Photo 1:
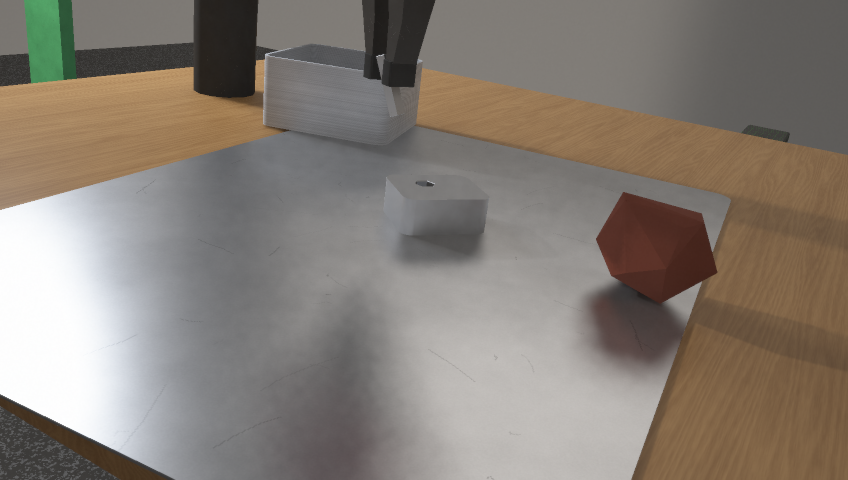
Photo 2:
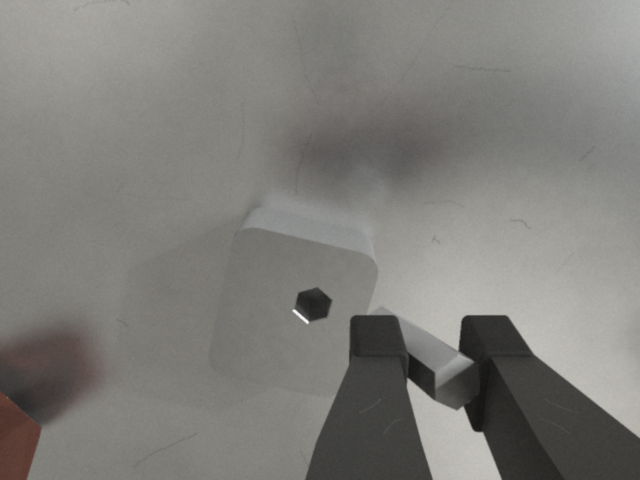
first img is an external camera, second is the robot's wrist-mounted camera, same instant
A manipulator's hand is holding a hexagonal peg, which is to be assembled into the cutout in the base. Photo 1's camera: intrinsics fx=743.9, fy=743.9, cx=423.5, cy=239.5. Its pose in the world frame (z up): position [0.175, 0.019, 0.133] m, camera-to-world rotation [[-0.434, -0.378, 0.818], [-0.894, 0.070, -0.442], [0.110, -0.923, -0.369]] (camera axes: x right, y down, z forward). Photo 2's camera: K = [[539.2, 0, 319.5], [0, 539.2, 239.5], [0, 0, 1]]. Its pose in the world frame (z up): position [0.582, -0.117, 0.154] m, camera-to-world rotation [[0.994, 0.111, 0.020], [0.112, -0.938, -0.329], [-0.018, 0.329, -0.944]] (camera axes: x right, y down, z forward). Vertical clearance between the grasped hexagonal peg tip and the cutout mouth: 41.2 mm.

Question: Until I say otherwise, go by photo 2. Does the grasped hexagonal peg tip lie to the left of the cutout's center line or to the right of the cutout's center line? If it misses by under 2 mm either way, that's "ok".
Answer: Right
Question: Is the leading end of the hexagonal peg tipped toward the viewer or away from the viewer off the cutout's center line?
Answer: Away
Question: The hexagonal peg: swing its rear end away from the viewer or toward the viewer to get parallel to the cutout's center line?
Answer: Away
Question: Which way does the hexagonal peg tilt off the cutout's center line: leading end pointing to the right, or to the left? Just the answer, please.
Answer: Left
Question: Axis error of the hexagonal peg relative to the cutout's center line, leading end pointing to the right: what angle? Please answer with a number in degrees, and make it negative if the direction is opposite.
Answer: -17
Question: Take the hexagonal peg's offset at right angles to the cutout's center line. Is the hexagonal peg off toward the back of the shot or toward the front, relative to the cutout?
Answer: Toward the front
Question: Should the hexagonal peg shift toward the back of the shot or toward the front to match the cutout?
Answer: Toward the back
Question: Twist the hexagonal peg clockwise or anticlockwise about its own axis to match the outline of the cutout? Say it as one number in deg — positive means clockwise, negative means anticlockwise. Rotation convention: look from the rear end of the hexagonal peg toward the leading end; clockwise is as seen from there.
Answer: 14
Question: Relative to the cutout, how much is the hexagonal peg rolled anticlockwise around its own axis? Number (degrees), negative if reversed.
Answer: 14
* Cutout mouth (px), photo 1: (425, 183)
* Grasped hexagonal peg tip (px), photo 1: (397, 115)
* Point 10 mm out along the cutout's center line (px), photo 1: (426, 168)
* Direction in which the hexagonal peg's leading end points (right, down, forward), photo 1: [0.21, 0.95, 0.23]
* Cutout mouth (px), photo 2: (312, 305)
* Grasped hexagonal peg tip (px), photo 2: (381, 326)
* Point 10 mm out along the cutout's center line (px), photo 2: (311, 319)
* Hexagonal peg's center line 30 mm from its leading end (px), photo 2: (436, 367)
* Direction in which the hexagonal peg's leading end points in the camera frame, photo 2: [-0.27, -0.13, 0.95]
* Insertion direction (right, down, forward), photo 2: [0.02, -0.33, 0.94]
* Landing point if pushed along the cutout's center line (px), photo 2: (370, 267)
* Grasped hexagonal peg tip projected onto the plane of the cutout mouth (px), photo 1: (391, 176)
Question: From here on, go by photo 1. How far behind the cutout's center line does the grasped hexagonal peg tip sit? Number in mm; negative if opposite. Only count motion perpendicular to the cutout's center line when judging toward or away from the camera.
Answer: 8.3
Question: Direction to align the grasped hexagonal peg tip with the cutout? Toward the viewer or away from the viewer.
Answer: Toward
